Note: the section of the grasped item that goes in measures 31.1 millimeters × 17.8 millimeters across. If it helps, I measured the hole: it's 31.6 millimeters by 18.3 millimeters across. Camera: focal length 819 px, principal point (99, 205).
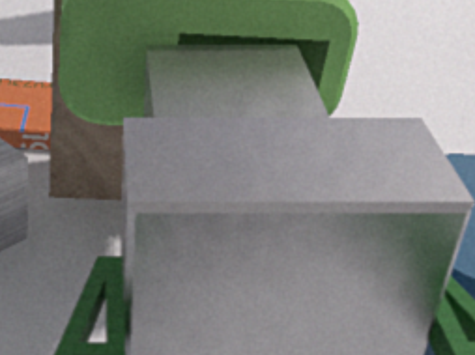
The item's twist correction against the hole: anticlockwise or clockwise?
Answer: The twist correction is clockwise.

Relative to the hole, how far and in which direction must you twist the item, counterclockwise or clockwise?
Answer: Twist it 3° clockwise.

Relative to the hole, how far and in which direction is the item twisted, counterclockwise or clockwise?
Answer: It's twisted 3° counterclockwise.

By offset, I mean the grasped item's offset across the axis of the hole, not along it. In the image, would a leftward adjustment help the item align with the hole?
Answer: No
